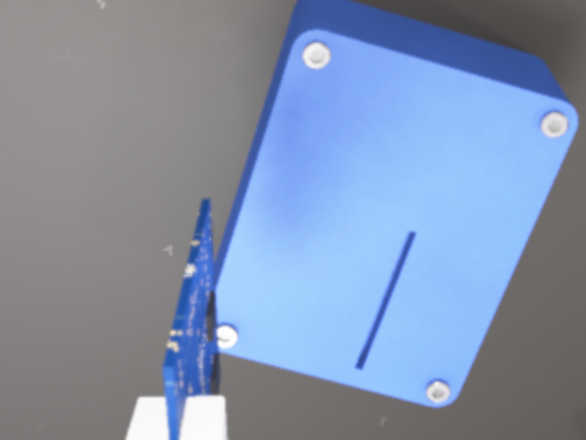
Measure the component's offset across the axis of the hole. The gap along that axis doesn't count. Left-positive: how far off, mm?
38.3 mm
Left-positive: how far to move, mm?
-38.3 mm
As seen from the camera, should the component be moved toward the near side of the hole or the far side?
far
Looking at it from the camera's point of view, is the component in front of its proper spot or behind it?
front
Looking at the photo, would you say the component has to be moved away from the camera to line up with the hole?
Yes
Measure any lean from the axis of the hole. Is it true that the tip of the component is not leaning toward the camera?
Yes
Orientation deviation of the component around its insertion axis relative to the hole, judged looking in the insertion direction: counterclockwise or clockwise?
counterclockwise
